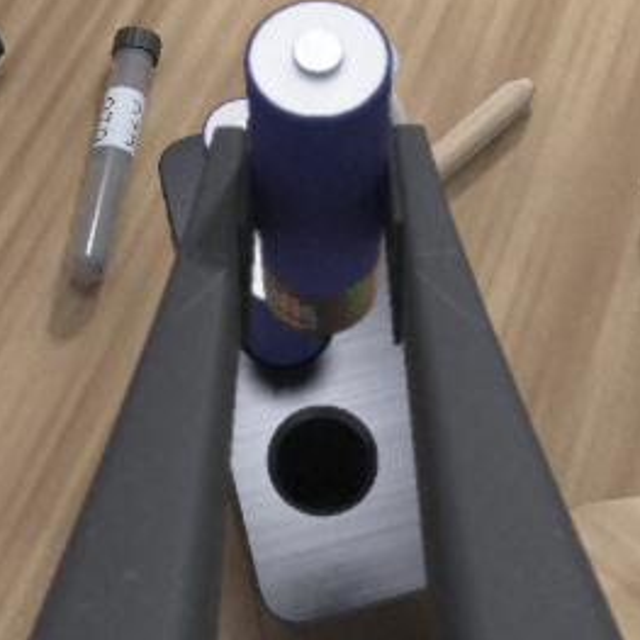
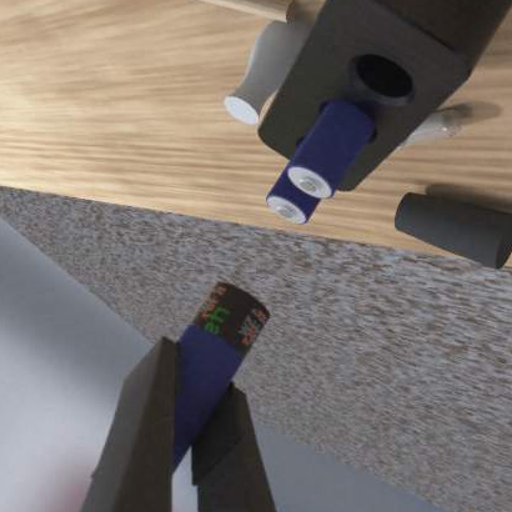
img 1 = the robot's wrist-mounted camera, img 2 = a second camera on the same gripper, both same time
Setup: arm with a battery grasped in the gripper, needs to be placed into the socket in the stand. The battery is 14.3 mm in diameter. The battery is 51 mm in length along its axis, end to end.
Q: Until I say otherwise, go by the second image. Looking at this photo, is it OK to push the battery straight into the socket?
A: Yes. It's lined up and straight, so push it straight in.
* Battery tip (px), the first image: (320, 281)
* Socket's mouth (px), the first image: (322, 459)
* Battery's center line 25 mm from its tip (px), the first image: (319, 183)
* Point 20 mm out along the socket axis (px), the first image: (322, 413)
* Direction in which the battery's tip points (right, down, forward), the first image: [0.02, 0.60, 0.80]
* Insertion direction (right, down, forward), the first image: [0.02, 0.60, 0.80]
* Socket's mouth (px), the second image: (381, 80)
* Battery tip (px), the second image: (243, 298)
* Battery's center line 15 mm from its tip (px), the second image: (207, 355)
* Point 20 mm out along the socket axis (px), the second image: (340, 144)
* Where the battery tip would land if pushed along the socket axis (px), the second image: (381, 80)
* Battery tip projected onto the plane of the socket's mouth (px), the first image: (322, 459)
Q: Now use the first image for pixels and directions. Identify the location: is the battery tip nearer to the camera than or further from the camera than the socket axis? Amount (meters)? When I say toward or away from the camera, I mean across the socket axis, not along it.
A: 0.000 m
